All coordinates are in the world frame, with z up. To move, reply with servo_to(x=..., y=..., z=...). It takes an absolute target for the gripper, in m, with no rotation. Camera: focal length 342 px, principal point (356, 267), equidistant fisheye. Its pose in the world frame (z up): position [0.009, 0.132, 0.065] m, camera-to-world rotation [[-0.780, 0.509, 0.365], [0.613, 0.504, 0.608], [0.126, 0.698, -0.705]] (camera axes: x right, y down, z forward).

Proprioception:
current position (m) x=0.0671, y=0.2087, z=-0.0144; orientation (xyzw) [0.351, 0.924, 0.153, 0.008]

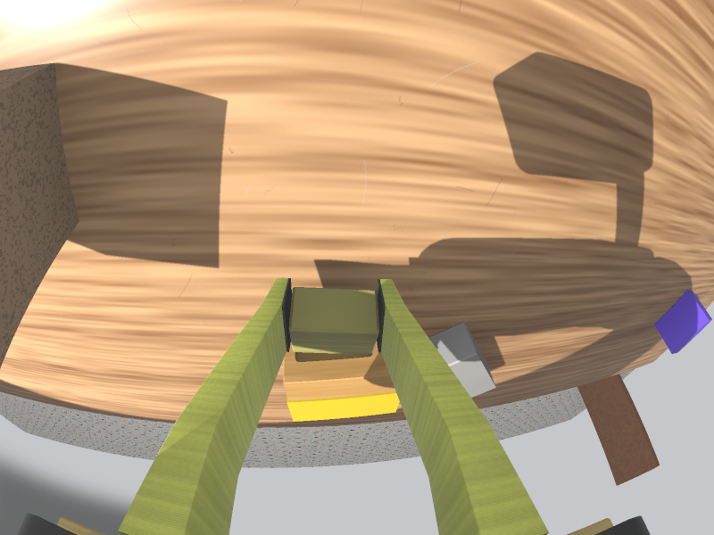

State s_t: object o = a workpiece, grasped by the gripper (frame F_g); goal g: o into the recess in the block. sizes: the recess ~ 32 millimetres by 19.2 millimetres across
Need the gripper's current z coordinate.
-0.0144
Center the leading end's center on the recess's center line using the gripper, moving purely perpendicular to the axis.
servo_to(x=0.0670, y=0.2088, z=-0.0190)
